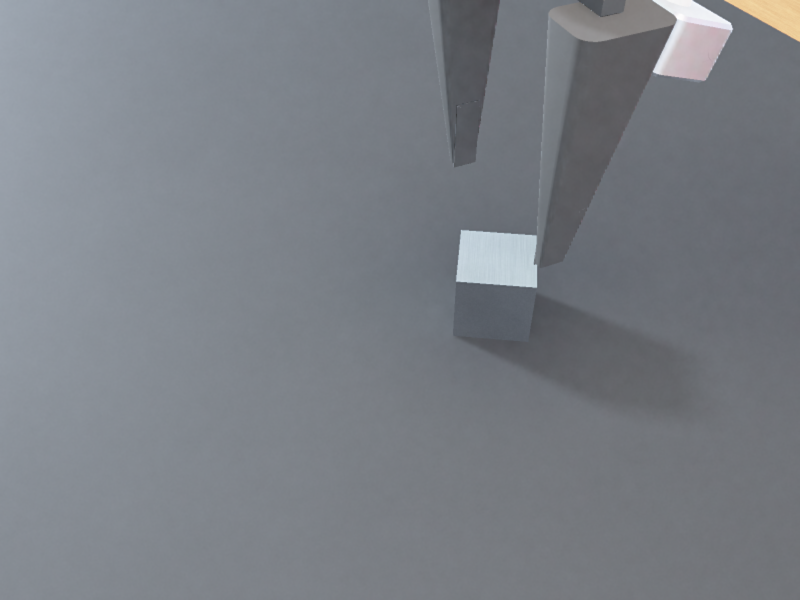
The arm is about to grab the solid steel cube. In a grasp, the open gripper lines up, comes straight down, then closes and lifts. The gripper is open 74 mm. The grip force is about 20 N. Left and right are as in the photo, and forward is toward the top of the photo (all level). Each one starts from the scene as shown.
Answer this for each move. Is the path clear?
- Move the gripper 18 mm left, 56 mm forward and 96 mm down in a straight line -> No.
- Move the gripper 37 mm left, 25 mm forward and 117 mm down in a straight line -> No.
